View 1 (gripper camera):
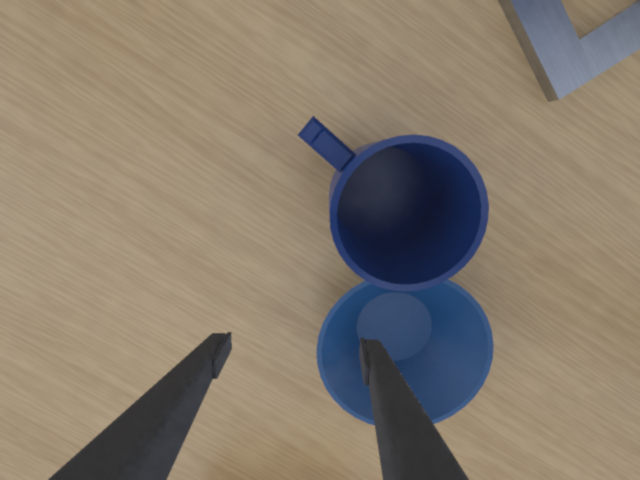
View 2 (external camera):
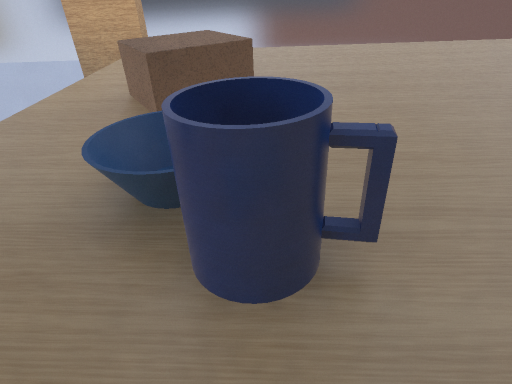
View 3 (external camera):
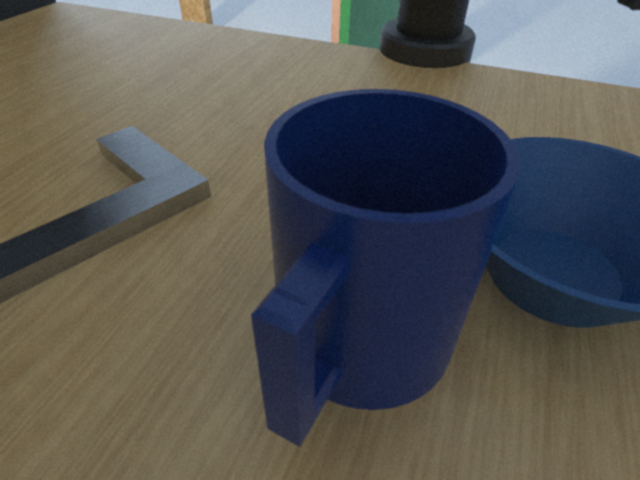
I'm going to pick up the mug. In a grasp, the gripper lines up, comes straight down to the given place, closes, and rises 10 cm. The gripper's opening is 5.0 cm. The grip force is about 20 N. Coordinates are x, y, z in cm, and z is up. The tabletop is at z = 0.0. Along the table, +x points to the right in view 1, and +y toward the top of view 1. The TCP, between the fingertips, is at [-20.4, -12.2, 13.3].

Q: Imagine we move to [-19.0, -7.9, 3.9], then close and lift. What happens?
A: It's held firmly, and lifts cleanly.

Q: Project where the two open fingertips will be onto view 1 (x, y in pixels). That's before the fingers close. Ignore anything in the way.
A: [290, 200] and [371, 203]

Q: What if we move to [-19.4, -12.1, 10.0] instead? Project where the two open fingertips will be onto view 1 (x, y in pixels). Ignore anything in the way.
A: [270, 303] and [375, 307]

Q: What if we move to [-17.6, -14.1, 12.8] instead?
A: [303, 377] and [425, 382]

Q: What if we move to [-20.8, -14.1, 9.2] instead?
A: [246, 334] and [344, 338]

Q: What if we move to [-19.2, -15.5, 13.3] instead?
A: [264, 412] and [386, 418]

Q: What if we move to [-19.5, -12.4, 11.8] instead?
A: [260, 326] and [375, 331]

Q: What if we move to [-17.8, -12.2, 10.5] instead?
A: [302, 311] and [411, 316]

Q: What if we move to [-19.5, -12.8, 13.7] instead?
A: [251, 359] and [381, 365]

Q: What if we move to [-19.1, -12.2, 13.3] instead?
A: [263, 340] and [391, 346]
